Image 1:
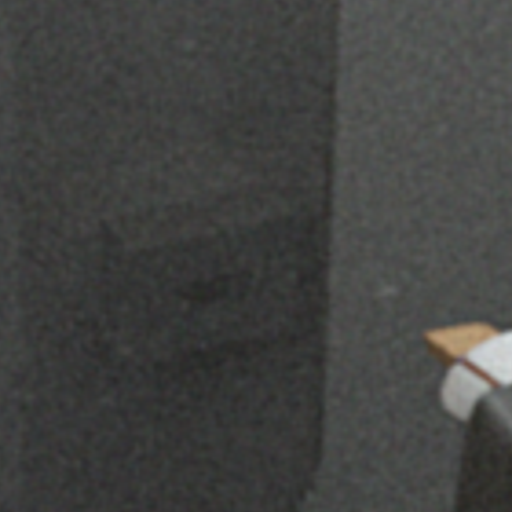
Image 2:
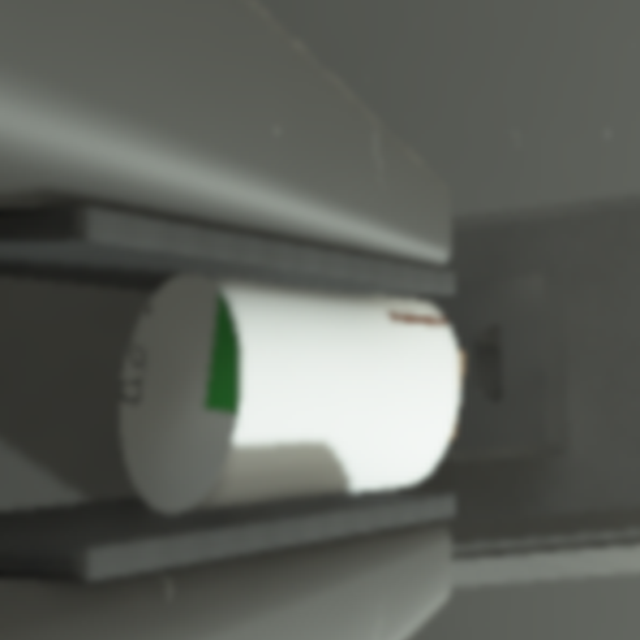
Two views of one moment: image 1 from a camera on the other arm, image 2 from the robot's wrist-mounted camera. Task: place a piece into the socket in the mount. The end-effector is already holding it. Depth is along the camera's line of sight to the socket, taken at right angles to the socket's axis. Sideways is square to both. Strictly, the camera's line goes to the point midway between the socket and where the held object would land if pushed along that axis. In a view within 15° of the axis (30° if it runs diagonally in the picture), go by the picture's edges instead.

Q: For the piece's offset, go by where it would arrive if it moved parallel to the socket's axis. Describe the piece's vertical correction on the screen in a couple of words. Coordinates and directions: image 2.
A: Move it up
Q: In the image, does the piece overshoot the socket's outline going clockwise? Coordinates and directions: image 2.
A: Yes.
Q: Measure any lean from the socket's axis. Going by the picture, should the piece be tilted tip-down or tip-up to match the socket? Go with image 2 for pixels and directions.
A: tip-down
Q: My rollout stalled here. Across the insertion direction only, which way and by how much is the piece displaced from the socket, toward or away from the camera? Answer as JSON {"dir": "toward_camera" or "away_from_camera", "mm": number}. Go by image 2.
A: {"dir": "toward_camera", "mm": 9.3}
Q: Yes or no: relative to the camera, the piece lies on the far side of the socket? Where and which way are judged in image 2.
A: No
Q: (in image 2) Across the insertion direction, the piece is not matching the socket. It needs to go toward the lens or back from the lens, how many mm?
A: Back from the lens, 9.3 mm.
